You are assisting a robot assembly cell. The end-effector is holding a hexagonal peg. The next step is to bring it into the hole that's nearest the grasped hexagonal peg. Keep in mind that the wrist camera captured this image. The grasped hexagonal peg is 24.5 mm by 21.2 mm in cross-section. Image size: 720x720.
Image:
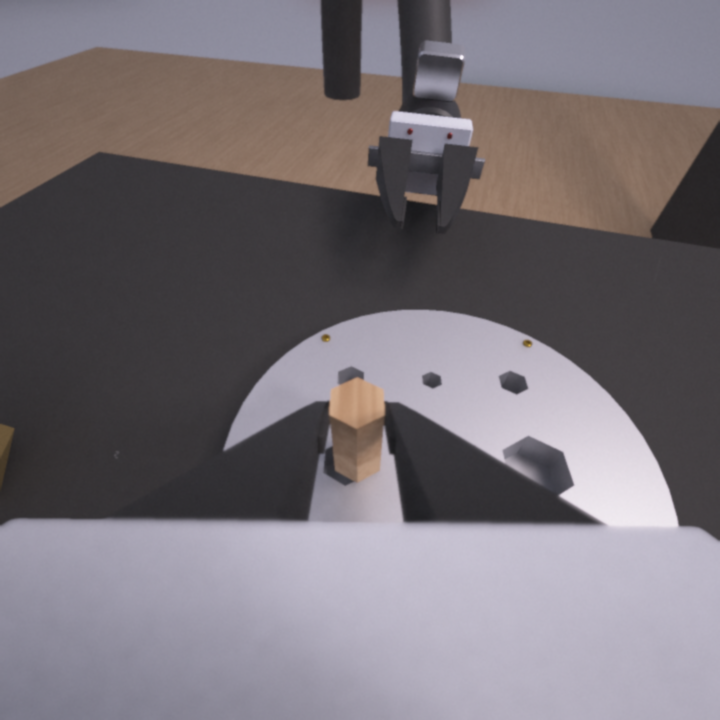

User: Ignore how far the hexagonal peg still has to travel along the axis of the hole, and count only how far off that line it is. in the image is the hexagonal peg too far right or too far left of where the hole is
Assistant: too far right
